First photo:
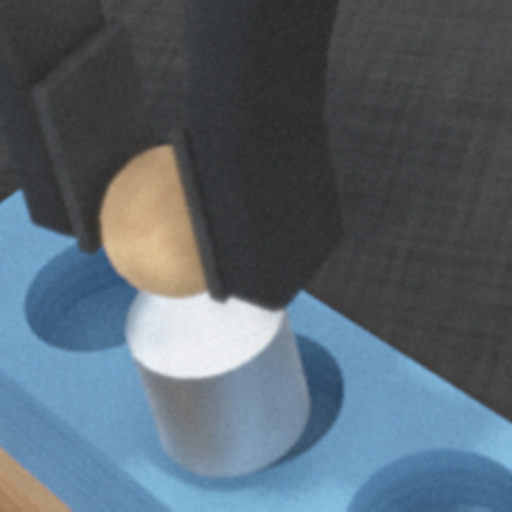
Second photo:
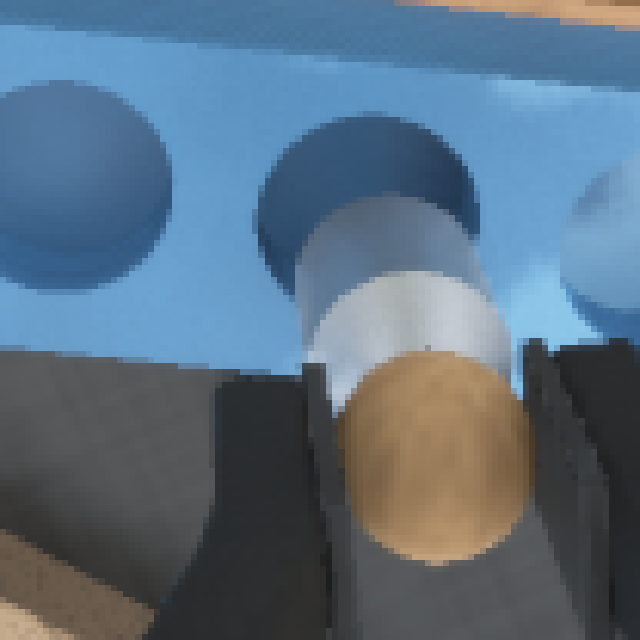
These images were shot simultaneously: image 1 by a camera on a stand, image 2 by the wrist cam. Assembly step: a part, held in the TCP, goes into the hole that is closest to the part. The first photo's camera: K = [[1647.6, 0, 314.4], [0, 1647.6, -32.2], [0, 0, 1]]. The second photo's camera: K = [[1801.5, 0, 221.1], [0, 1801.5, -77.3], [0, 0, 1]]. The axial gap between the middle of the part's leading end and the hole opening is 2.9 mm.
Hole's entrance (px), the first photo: [255, 397]
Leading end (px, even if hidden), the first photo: [234, 415]
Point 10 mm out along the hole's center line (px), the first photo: [240, 342]
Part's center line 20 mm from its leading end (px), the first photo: [201, 301]
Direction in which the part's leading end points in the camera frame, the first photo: [0.16, 0.81, 0.57]
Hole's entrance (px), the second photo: [367, 220]
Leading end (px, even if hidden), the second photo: [386, 280]
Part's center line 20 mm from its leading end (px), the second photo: [413, 378]
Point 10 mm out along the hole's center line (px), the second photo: [378, 261]
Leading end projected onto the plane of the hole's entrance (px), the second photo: [383, 268]
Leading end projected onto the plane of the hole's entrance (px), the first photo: [239, 431]
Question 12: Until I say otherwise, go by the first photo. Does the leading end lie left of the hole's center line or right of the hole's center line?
Left
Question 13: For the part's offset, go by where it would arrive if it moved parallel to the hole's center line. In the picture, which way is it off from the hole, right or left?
left
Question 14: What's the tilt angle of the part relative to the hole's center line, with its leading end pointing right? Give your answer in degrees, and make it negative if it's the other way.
0
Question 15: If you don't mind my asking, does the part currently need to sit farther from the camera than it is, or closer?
farther
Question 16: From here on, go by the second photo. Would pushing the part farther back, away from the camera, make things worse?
Yes
